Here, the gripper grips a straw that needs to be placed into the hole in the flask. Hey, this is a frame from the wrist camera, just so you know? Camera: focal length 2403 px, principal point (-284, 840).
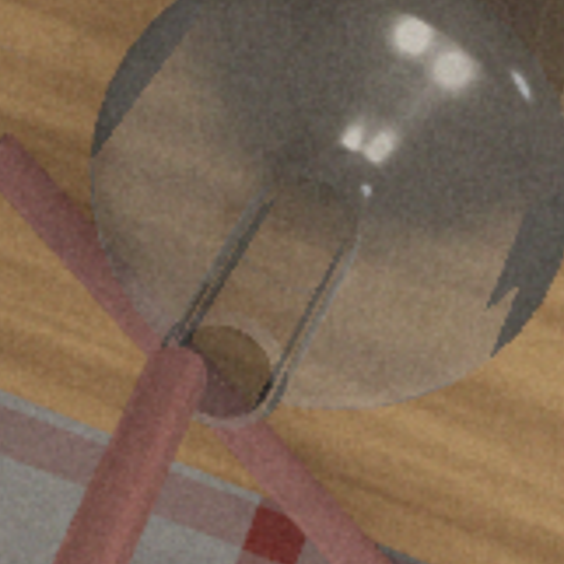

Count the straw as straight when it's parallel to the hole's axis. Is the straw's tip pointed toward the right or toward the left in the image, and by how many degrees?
Toward the left, 3.5°
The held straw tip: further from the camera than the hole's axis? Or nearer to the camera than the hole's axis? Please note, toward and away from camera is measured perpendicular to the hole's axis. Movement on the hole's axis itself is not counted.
Further
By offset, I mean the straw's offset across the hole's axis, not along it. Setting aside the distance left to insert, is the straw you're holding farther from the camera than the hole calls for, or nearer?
Farther
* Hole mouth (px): (221, 372)
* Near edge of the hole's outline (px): (244, 332)
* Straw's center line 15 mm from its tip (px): (139, 454)
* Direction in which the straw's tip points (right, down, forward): [0.35, -0.62, 0.70]
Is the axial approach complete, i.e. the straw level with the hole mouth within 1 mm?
Yes
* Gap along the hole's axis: 0.3 mm
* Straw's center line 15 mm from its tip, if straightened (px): (130, 450)
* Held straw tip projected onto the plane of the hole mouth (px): (176, 372)
